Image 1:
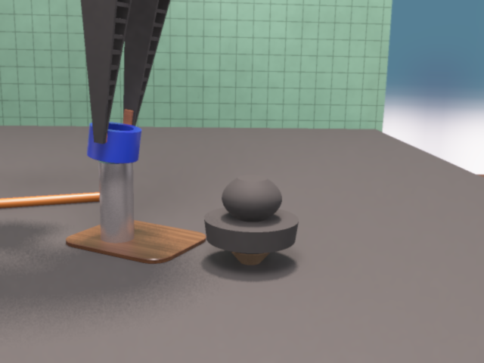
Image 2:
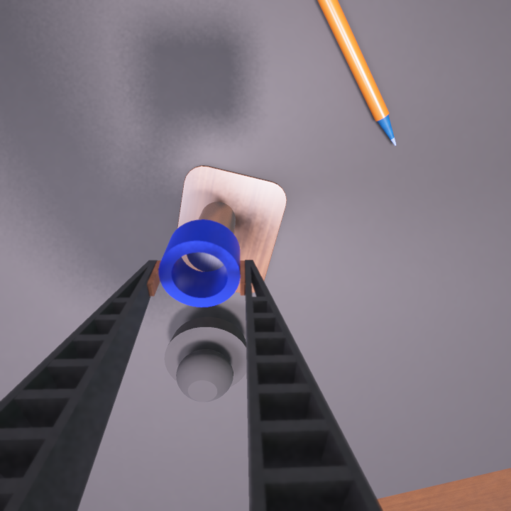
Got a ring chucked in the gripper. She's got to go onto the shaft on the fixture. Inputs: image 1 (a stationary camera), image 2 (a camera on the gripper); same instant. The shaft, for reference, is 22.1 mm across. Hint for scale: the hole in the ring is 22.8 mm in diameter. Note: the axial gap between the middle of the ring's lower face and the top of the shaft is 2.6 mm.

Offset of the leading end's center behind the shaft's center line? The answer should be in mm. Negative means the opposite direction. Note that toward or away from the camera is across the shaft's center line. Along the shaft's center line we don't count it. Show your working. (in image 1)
Image 1: leading end at (112, 157), shaft at (115, 160)
Image 2: leading end at (204, 251), shaft at (209, 251)
Let g be the gap along the axis, d the offset away from image 1's camera, and s the offset to the right in image 1
s ≈ -1.9 mm
In image 1 it looks 2.4 mm out along the axis: 0.98 g + 0.19 d = 2.4
In image 2 it looks -2.0 mm across the axis (right is positive): 0.74 d + 0.68 s = -2.0
Solving: g = 2.6 mm, d = -1.0 mm
Answer: -1.0
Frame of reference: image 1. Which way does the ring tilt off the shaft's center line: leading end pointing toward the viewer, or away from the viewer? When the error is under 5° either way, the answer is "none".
none
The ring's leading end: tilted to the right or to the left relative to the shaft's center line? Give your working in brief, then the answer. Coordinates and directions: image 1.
Leading end at (112, 157)
10 mm back along its center line: (114, 142)
If it were straight, that would be at (112, 141)
The difference has a component of 1.9 px to the right
At about 1.58 px/mm, that's 1.9 / 1.58 = 1.2 mm
Its tail end leans asin(1.2 / 10) = 7° that way, so its leading end points to the left
Answer: Left
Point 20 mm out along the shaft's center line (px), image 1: (115, 130)
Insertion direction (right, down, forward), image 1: [-0.02, 0.98, 0.22]
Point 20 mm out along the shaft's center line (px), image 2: (204, 270)
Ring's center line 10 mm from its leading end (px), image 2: (202, 263)
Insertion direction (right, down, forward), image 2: [-0.04, -0.41, 0.91]
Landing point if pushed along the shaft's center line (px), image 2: (205, 249)
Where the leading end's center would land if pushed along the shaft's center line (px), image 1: (112, 161)
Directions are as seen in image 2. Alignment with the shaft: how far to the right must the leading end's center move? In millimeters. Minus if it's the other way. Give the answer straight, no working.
+2.0
